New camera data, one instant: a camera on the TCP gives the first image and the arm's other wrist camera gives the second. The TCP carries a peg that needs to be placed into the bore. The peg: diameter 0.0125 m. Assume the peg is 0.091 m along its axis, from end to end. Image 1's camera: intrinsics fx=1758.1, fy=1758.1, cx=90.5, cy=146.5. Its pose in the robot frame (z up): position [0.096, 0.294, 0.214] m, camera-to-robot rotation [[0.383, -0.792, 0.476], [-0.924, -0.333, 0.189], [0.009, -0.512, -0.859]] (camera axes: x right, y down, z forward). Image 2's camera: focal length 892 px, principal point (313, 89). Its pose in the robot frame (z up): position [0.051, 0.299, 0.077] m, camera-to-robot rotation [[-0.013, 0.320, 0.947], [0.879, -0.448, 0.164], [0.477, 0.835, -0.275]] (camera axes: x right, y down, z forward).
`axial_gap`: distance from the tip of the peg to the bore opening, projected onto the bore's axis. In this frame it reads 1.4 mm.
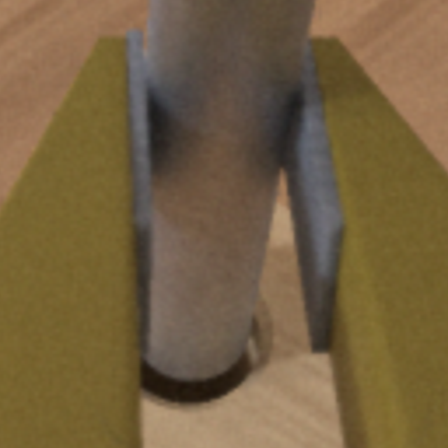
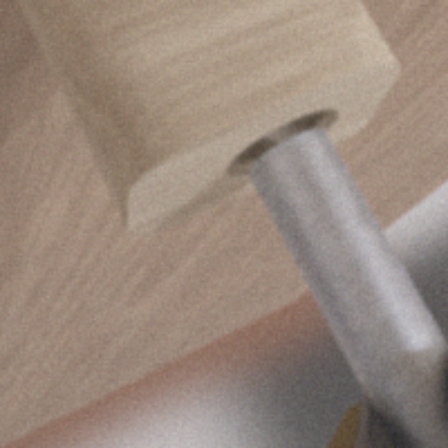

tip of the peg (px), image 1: (190, 324)
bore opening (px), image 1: (187, 330)
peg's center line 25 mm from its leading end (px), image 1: (204, 209)
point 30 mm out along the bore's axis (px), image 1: (206, 190)
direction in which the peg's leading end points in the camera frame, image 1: [-0.01, 0.51, 0.86]
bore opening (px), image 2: (283, 143)
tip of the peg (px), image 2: (286, 152)
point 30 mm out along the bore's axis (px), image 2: (389, 336)
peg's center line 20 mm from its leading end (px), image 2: (356, 278)
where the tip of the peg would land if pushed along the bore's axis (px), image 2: (282, 143)
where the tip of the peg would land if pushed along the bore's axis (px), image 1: (189, 330)
